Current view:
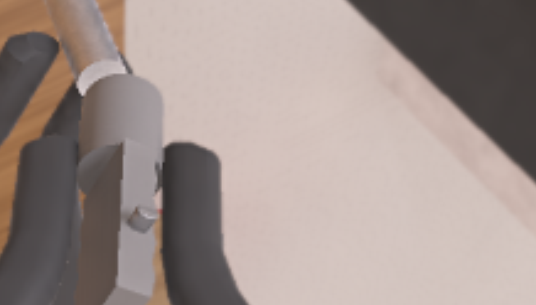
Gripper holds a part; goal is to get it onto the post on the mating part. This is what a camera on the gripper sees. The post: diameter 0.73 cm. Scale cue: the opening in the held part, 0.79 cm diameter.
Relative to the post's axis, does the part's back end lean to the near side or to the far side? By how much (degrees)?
Near side, 7°
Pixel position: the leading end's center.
(123, 104)
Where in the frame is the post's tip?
(102, 80)
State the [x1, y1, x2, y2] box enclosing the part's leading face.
[82, 72, 164, 134]
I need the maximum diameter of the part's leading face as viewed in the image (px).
82 px
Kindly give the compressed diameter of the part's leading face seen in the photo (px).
62 px
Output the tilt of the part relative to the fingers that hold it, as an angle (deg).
0°
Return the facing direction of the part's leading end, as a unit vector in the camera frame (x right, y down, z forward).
[0.01, -0.63, 0.78]
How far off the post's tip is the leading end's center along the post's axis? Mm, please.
6.6 mm
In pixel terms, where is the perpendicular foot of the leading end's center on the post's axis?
(115, 110)
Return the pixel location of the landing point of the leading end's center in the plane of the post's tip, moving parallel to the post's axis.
(110, 74)
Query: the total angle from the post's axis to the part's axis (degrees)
18°
